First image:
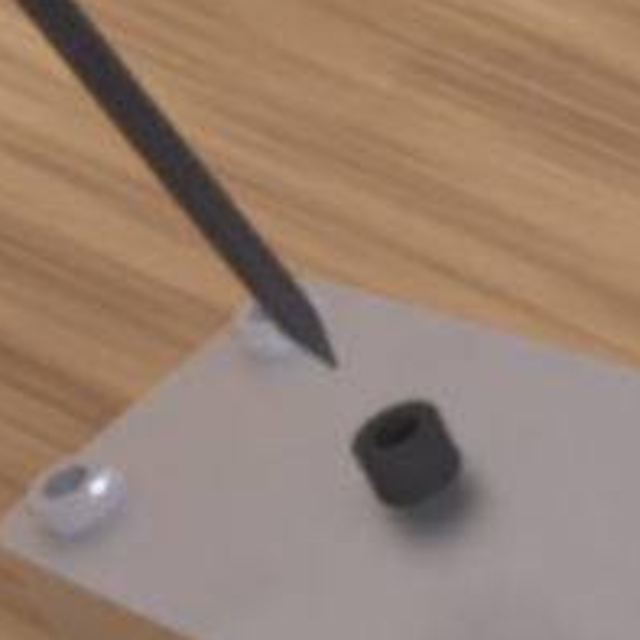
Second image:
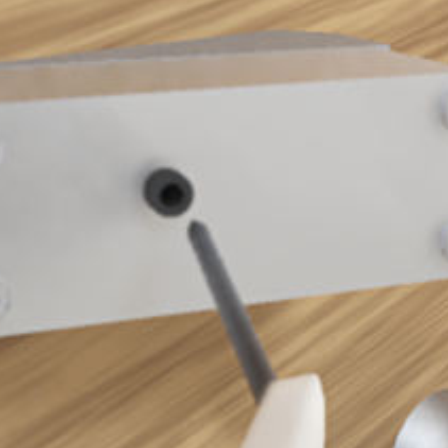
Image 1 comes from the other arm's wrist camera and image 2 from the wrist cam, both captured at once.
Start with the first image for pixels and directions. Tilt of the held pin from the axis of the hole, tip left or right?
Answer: right
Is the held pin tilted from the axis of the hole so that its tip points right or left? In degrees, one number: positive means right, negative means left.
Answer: +9
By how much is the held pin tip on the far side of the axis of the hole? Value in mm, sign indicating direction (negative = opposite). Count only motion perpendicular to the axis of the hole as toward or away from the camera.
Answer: -2
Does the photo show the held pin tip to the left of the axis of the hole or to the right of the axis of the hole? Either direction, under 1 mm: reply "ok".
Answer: left
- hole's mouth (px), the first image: (395, 431)
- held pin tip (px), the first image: (336, 368)
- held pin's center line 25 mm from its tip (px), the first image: (90, 57)
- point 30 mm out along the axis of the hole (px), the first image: (184, 36)
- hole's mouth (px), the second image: (171, 195)
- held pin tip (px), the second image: (192, 220)
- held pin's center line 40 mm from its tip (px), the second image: (253, 359)
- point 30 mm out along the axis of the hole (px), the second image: (237, 249)
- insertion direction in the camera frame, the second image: [-0.35, -0.13, 0.93]
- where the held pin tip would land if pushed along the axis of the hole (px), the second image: (179, 209)
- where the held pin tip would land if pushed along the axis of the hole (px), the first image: (382, 453)
